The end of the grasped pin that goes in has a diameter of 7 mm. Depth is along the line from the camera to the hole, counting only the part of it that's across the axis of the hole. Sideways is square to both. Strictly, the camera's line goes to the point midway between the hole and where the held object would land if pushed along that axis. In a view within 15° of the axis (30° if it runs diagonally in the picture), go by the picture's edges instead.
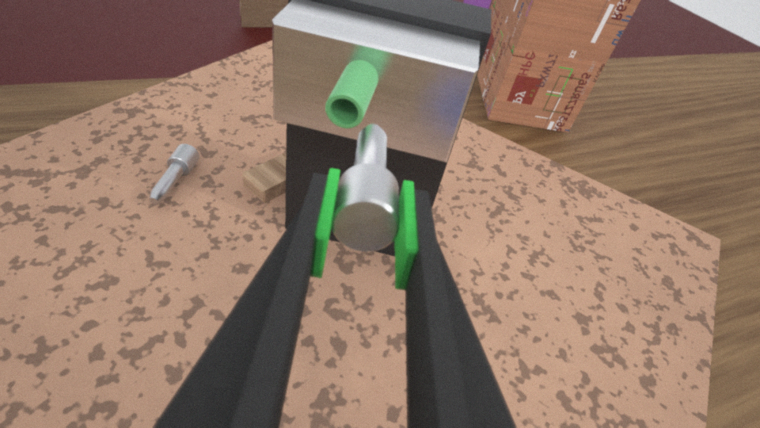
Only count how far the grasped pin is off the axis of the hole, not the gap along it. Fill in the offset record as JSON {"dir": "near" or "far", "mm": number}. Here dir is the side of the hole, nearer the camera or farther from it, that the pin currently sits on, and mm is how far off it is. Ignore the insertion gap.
{"dir": "near", "mm": 3.5}
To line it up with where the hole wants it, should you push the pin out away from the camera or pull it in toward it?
Push out
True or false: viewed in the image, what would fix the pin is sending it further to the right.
False
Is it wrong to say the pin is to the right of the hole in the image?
No
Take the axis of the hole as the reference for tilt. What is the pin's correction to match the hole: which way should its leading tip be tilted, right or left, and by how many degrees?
Right, 6.1 degrees
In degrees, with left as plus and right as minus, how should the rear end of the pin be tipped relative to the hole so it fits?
+6.1°
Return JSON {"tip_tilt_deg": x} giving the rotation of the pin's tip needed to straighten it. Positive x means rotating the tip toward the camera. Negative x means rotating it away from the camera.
{"tip_tilt_deg": 9.8}
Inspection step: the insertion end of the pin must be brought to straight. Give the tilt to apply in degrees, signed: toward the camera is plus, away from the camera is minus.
9.8°
